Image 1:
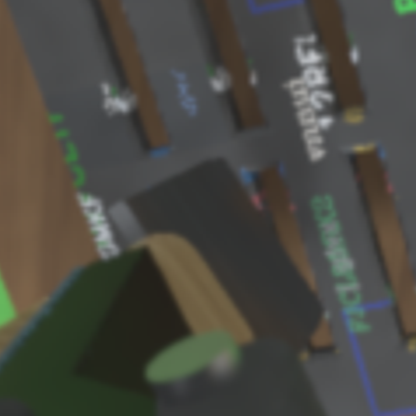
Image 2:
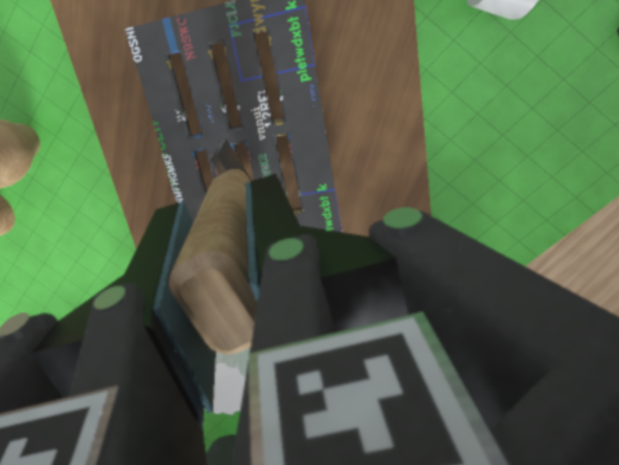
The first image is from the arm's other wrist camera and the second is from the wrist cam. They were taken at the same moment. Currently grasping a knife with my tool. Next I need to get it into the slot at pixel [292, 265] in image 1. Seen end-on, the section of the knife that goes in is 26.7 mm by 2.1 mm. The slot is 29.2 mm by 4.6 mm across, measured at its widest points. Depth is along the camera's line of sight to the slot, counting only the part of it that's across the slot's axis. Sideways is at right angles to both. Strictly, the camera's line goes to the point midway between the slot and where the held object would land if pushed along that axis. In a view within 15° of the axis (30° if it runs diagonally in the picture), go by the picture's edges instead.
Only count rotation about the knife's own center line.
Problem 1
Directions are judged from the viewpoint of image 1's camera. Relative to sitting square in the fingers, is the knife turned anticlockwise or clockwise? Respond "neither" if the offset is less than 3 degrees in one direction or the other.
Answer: anticlockwise
